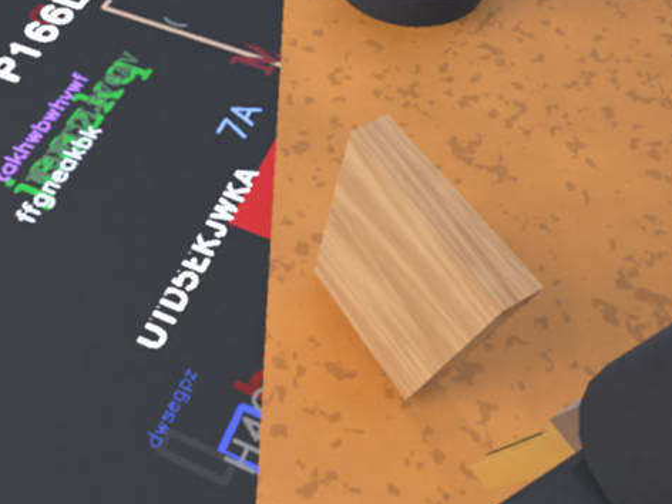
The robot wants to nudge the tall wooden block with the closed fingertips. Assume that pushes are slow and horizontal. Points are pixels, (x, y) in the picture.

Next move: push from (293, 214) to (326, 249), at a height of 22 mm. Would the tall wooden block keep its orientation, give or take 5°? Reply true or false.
true
